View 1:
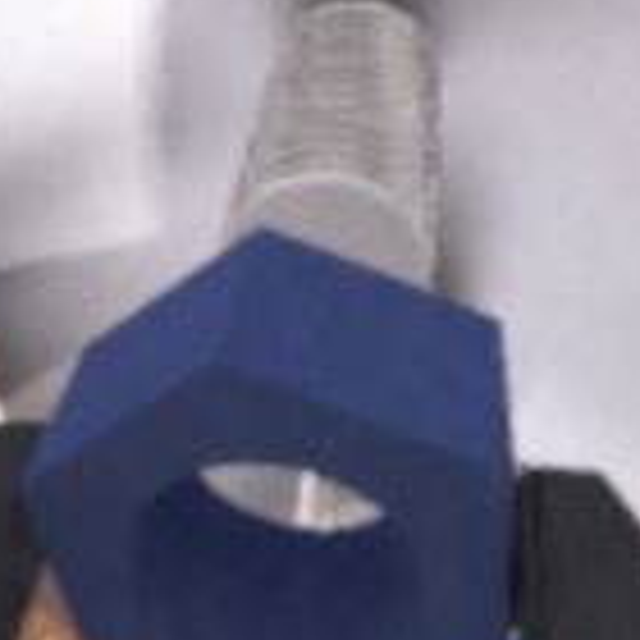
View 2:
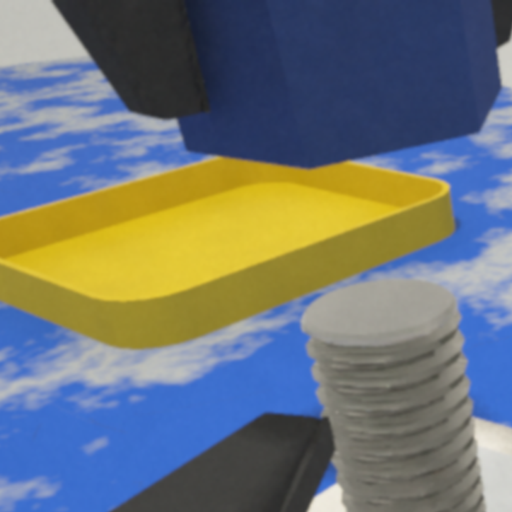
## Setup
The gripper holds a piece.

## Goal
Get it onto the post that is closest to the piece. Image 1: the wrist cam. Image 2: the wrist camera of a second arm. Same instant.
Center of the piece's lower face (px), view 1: (306, 428)
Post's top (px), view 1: (324, 269)
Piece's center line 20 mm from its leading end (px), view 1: (272, 577)
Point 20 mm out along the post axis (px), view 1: (306, 378)
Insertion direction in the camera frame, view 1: [0.08, -0.69, 0.72]
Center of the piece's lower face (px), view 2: (353, 119)
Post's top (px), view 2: (379, 305)
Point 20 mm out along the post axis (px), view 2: (354, 170)
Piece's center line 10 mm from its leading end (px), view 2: (336, 41)
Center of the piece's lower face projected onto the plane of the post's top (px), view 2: (386, 304)
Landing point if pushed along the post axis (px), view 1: (330, 276)

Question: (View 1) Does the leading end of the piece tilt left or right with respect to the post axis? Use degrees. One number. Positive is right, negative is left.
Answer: 3

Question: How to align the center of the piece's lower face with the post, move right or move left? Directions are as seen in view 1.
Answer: Left

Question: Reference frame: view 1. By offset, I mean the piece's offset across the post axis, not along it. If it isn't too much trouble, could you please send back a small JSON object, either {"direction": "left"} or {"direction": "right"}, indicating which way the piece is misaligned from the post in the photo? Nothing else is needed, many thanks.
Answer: {"direction": "right"}

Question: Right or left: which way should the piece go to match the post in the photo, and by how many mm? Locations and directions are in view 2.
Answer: Left, 1 mm

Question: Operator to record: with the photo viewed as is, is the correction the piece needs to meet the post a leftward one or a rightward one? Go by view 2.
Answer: Leftward

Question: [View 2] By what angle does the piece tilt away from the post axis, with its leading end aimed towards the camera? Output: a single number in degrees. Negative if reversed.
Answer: -1

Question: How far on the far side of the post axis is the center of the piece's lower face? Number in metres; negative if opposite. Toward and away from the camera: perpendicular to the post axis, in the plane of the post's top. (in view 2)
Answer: 0.000
